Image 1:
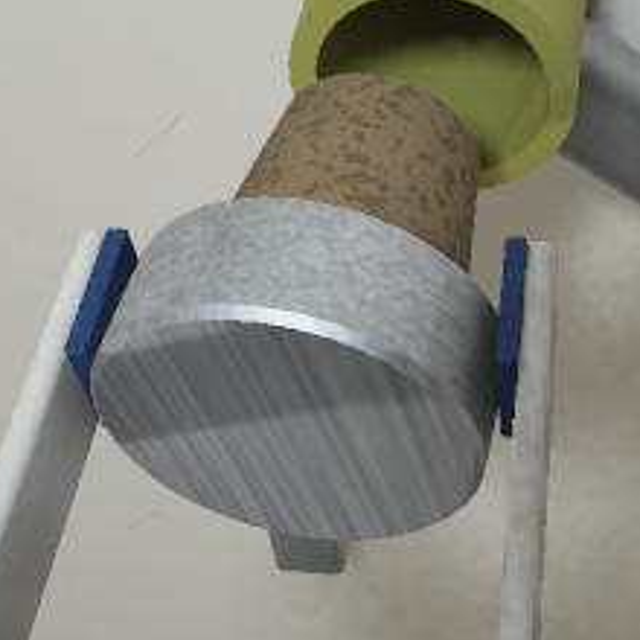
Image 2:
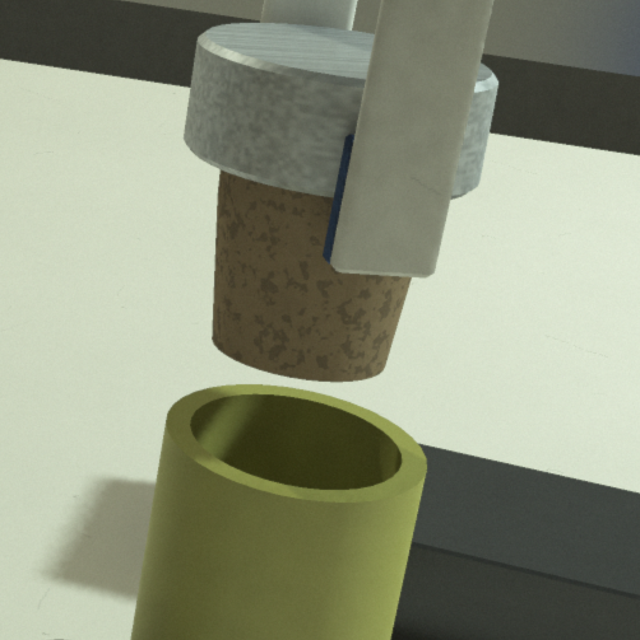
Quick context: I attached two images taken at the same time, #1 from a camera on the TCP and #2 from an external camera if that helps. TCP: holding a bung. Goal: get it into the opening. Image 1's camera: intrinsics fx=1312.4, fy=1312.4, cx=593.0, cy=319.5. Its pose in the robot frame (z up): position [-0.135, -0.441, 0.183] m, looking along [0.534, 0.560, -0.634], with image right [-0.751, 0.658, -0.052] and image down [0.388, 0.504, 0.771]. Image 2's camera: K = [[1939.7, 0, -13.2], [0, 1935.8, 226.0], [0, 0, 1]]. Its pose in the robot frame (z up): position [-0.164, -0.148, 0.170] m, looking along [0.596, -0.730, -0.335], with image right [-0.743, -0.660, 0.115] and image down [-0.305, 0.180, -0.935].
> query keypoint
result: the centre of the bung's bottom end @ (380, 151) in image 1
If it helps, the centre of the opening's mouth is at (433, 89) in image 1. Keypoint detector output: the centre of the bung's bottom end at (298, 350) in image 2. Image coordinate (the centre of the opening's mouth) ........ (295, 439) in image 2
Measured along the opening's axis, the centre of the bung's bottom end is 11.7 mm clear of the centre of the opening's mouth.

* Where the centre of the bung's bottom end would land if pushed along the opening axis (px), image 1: (394, 89)

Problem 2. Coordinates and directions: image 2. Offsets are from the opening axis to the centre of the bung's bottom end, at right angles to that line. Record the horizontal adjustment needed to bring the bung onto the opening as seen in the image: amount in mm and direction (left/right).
2.0 mm right
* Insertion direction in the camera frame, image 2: [-0.11, 0.94, 0.33]
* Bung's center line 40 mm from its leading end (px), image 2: (342, 79)
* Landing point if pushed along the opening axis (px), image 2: (284, 423)

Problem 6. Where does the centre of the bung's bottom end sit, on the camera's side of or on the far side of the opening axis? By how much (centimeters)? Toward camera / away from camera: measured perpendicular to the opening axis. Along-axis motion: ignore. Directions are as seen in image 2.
Far side, 0.47 cm

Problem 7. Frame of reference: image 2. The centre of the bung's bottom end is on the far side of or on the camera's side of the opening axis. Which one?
Far side

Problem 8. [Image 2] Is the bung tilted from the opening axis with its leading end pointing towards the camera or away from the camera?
Towards

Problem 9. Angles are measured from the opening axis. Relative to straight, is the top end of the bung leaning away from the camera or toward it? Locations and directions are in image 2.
It leans 4 degrees away from the camera.

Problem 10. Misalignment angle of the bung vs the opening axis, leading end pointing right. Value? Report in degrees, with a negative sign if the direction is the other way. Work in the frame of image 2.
1
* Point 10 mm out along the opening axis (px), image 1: (423, 142)
